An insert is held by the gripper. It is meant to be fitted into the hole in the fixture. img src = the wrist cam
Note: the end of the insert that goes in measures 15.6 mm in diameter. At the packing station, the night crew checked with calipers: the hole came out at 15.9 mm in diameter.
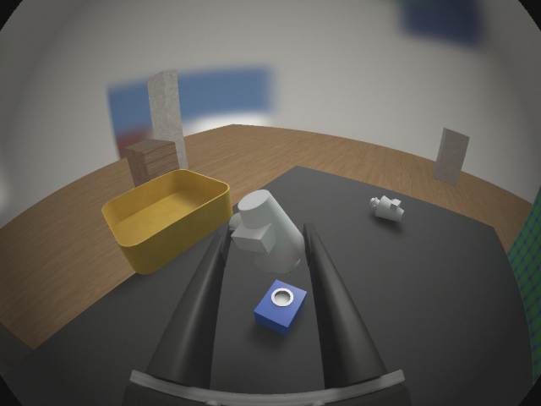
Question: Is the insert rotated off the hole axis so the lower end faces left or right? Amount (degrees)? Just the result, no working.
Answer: right, 21.0 degrees
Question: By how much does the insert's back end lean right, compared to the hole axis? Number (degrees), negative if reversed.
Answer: -21.0
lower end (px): (287, 265)
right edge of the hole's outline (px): (290, 297)
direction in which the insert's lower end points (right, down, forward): [0.37, 0.80, 0.48]
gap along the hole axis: 48.3 mm
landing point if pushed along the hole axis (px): (285, 297)
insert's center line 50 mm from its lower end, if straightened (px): (291, 214)
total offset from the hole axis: 2.7 mm
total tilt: 21.1 degrees
